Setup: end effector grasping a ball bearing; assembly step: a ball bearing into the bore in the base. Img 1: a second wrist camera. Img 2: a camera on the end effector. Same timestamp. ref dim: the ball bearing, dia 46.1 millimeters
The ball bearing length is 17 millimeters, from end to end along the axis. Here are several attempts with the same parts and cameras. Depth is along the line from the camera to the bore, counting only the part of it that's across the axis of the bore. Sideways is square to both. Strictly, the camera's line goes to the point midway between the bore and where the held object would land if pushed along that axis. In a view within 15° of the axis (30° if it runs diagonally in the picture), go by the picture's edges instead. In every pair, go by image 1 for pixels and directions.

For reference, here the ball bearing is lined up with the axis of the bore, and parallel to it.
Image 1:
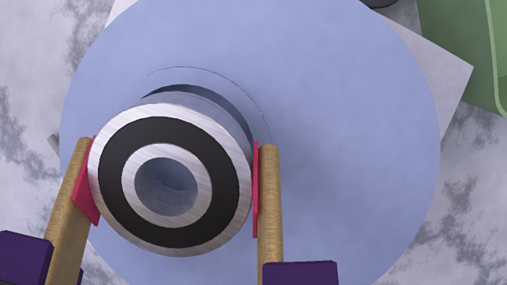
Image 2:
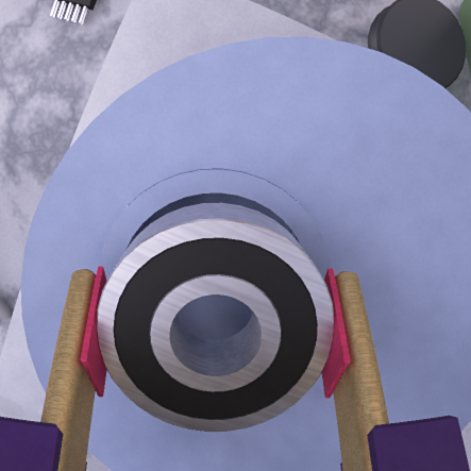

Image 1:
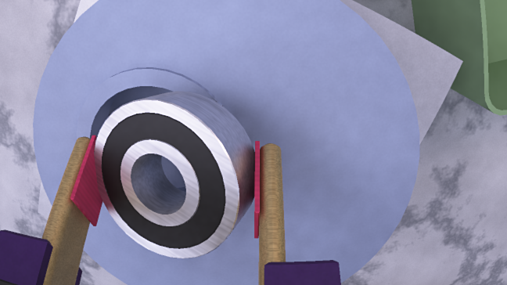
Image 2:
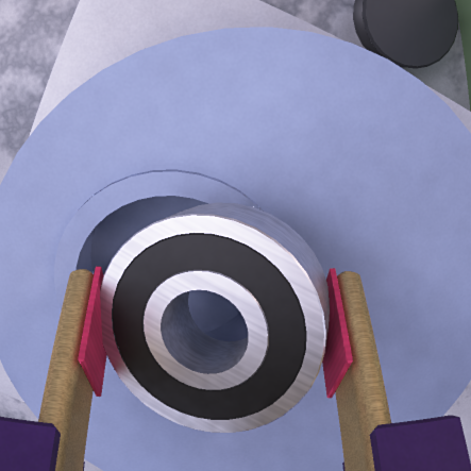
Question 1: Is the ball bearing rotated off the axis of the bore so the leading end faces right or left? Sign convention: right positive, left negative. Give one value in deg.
19
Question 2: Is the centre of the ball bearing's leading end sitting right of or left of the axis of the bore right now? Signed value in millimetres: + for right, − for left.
11
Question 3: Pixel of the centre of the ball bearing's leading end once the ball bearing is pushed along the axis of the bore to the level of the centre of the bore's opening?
[190, 153]
